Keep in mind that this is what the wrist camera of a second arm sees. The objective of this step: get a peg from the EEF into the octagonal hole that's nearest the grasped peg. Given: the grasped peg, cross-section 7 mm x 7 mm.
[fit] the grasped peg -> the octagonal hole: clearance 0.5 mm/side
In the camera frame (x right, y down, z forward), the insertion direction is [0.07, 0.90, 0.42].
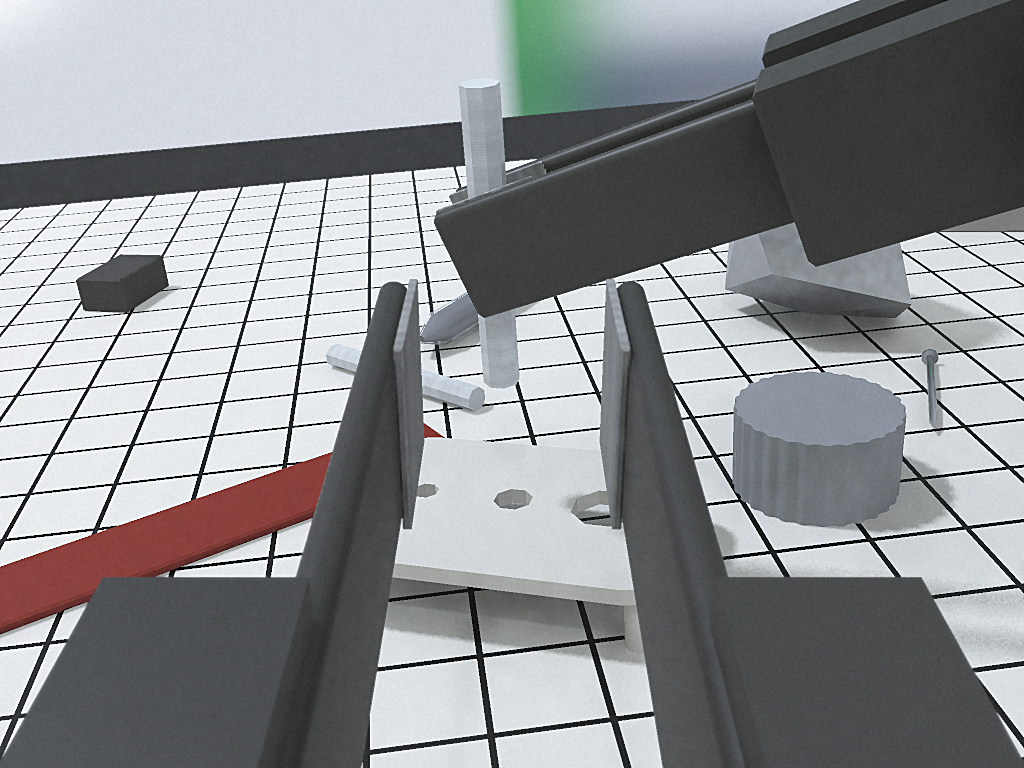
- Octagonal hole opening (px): (513, 499)
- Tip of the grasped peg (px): (501, 380)
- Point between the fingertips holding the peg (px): (467, 254)
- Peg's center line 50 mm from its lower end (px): (483, 144)
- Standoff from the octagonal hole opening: 28 mm
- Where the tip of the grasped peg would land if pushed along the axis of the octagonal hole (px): (510, 495)
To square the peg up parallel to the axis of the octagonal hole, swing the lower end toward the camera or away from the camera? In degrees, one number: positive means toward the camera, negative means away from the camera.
3
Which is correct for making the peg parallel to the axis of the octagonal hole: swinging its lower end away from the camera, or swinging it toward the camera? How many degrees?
Toward, 3°
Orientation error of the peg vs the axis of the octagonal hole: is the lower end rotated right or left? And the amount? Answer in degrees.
0°
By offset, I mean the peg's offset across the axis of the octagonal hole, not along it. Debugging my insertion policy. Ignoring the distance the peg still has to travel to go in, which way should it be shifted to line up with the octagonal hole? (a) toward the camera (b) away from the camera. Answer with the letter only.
a
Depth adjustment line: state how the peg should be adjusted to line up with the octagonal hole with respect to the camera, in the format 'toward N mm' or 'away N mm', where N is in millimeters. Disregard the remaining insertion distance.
toward 1 mm
